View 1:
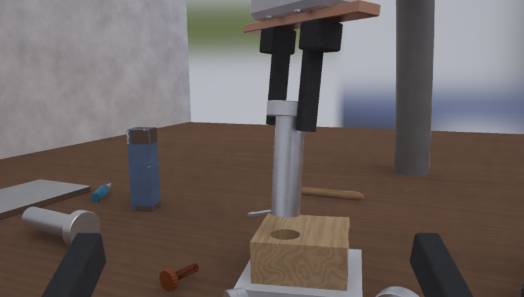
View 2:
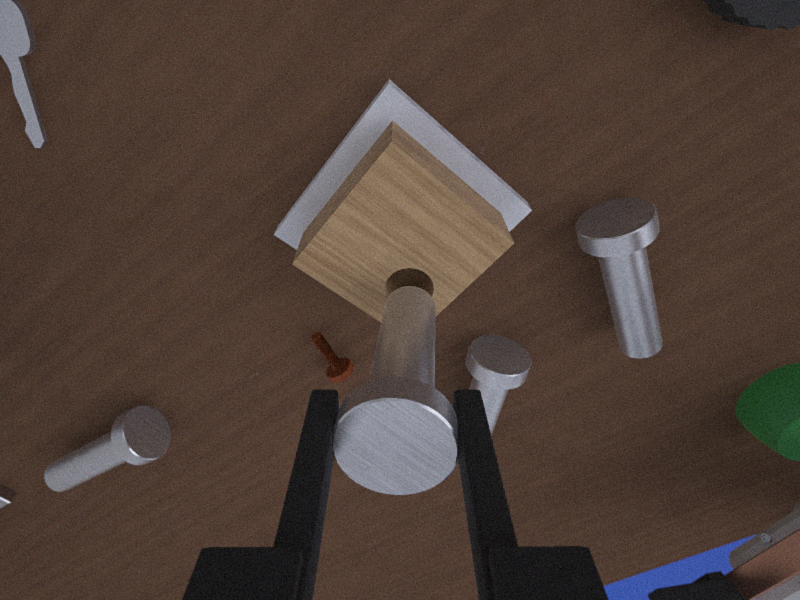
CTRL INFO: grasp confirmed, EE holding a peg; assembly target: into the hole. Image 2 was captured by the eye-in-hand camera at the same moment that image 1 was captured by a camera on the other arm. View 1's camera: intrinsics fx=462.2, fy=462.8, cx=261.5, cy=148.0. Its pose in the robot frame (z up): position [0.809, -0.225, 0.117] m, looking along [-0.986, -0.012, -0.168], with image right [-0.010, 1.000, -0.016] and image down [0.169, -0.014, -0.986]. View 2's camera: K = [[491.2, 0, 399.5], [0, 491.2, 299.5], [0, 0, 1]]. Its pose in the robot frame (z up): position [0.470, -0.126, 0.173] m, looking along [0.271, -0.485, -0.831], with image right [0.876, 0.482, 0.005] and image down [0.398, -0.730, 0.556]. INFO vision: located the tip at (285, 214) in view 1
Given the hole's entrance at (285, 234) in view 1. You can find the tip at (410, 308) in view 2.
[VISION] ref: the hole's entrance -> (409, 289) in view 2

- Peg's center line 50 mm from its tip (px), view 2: (400, 393)
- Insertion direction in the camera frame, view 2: [-0.01, -0.56, 0.83]
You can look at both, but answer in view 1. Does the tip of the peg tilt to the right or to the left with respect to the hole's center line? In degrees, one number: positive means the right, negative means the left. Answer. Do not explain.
-3.5
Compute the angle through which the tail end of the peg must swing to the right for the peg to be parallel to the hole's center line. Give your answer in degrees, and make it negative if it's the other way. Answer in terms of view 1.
-3.5
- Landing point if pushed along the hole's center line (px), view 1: (285, 234)
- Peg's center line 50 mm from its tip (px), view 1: (289, 136)
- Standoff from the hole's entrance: 13.3 mm
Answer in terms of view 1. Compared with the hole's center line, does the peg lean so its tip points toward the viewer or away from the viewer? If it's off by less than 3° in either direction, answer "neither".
Toward
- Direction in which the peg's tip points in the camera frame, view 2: [0.07, -0.45, 0.89]
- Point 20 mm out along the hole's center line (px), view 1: (285, 204)
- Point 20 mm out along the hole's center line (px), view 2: (410, 319)
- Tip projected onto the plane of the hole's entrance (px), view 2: (409, 289)
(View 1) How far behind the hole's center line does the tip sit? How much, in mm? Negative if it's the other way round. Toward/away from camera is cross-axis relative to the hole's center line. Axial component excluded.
-0.1
